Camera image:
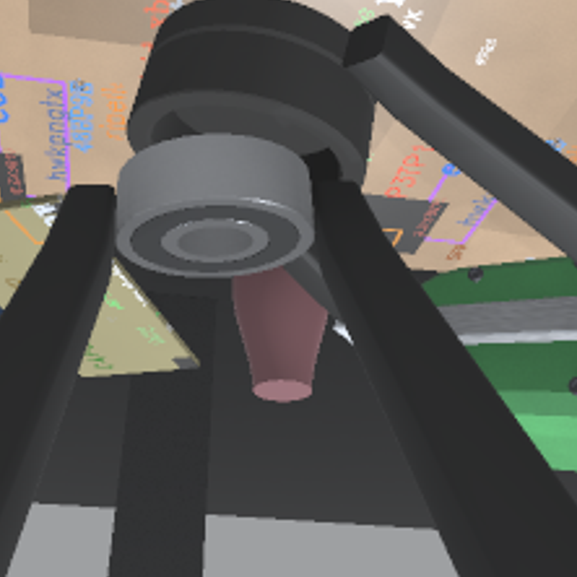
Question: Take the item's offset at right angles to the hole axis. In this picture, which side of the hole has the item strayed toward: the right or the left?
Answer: It has strayed toward the left.
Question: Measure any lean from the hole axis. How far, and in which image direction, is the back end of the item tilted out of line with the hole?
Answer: 14° to the right
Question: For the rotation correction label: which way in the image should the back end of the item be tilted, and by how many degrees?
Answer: Left, 14°
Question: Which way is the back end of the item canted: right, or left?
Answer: It's canted right.
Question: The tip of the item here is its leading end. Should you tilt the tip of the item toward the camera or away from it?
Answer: toward
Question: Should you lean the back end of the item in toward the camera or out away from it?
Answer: away
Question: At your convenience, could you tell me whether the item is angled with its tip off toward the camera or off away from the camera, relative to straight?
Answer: Away
